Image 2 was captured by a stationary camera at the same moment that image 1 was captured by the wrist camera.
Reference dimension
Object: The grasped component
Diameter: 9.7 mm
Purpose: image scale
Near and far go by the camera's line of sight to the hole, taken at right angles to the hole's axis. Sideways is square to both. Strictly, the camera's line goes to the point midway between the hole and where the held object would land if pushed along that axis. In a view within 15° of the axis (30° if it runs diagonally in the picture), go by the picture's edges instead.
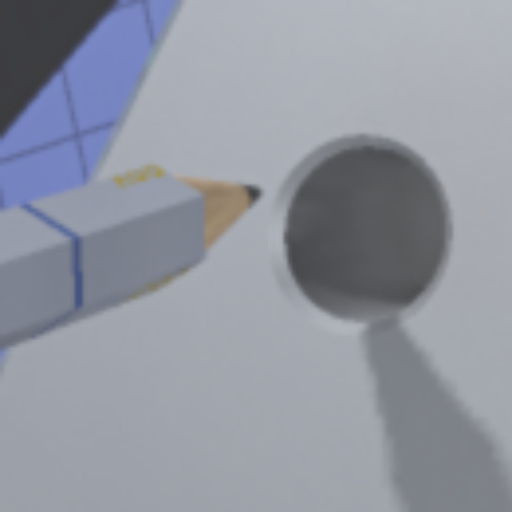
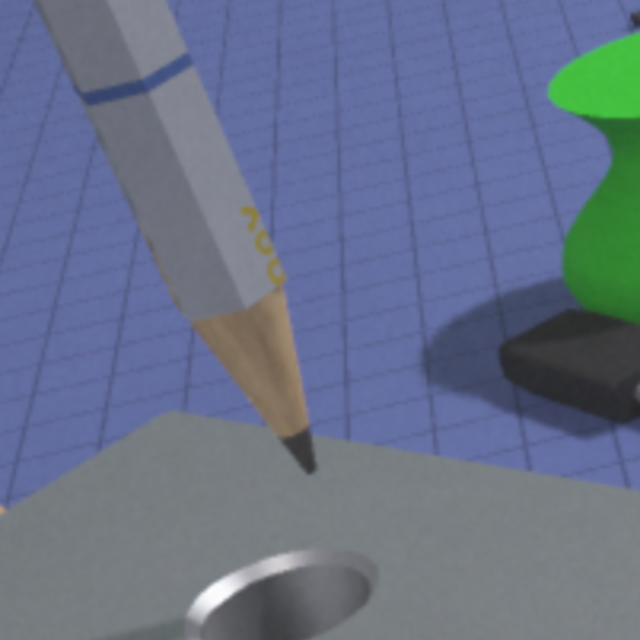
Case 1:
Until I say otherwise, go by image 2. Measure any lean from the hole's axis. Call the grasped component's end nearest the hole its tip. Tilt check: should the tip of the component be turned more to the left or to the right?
left
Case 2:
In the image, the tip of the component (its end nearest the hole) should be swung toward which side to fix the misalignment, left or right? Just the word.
left
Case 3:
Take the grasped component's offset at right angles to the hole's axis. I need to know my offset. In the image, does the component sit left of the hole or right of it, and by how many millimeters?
Right of it, 5.7 mm
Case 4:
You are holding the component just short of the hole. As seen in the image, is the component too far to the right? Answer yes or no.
Yes
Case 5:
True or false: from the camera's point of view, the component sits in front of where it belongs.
False
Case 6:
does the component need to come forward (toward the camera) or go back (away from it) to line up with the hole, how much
forward, 2.3 mm
